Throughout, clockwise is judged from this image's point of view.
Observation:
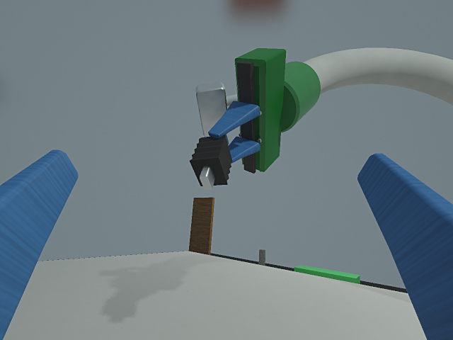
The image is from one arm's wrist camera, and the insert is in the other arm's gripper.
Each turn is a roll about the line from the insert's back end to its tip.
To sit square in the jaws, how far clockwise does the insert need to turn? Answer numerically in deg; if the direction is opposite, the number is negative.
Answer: 8
